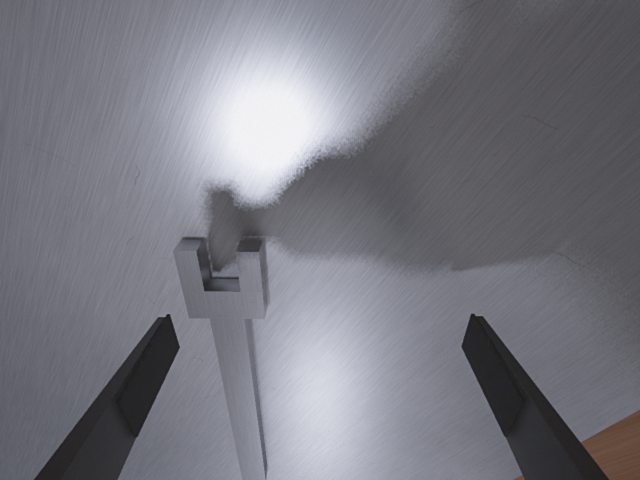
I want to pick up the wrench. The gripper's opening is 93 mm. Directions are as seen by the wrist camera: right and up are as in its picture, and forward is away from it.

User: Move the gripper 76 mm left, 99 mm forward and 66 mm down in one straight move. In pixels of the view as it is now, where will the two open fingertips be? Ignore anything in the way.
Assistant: (122, 393) and (272, 392)

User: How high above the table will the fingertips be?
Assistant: -17 mm

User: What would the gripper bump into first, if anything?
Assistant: The table

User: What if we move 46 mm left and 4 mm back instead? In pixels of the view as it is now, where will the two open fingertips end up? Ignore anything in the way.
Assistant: (22, 334) and (323, 333)

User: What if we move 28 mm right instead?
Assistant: (264, 330) and (554, 330)
